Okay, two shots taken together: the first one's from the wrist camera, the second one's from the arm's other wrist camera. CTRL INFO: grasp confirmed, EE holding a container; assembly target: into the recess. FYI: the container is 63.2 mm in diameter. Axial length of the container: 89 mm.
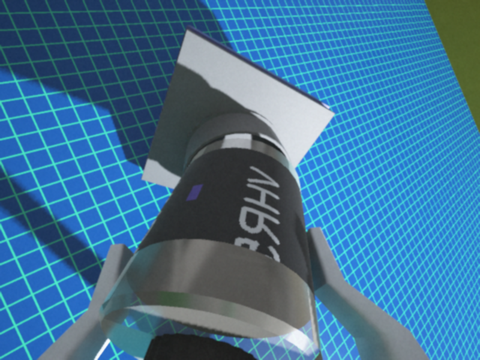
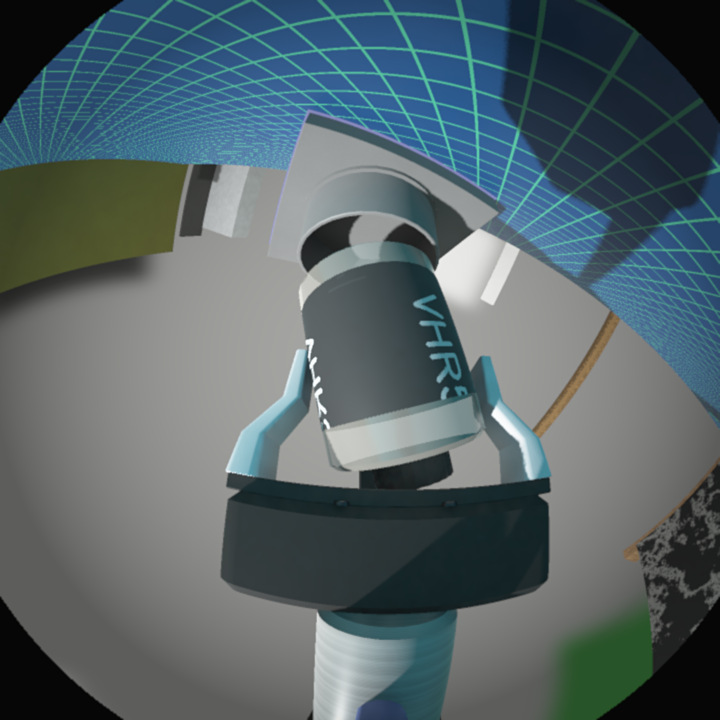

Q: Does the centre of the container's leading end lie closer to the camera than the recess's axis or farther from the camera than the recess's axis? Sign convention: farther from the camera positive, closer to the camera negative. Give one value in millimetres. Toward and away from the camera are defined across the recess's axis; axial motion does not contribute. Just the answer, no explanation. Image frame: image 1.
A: -3.3
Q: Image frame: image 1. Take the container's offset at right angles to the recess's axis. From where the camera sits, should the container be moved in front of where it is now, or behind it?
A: behind
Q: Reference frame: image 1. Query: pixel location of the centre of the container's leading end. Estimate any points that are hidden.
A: (242, 187)
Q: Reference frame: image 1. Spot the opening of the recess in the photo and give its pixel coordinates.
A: (238, 182)
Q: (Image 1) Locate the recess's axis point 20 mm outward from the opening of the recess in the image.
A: (243, 205)
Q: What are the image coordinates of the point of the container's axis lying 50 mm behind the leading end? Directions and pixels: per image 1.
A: (224, 268)
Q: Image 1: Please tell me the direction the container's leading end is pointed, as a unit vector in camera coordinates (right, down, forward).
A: [0.14, -0.58, 0.80]
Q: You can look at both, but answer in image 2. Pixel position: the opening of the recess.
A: (368, 263)
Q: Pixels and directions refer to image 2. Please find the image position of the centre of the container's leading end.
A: (366, 283)
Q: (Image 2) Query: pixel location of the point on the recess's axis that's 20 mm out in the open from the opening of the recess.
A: (366, 299)
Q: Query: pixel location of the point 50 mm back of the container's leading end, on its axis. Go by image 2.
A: (392, 386)
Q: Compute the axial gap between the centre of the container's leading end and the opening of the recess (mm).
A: 9.6 mm
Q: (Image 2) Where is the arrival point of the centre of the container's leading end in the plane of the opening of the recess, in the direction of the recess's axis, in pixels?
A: (366, 267)
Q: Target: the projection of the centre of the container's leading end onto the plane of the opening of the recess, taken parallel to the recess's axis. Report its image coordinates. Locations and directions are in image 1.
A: (240, 178)
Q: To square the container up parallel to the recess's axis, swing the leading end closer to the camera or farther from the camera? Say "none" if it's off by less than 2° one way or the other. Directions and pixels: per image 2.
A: none
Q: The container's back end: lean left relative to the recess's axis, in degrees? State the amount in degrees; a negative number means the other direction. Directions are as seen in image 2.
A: -15
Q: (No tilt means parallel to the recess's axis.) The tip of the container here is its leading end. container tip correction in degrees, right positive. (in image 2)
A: 15
